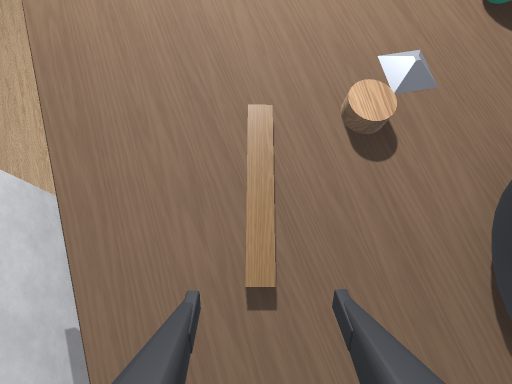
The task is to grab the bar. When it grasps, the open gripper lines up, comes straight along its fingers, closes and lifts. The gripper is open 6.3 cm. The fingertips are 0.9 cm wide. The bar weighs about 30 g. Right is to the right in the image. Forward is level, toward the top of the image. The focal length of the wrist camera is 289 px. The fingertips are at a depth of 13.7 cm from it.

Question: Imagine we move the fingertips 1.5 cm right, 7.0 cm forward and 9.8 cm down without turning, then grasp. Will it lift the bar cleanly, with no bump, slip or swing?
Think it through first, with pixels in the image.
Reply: Open fingertips: (239, 208) and (311, 208)
Their height above the table: 0.7 cm
Way in: clear.
The fingers overlap it by 1.0 cm from their tips.
Width at the pads: 2.5 cm
Once gripped, the pads press on it about 5° from head-on.
Weight: about 30 g
Center of mass: (260, 188)
The pads can hold that.
Answer: Yes.
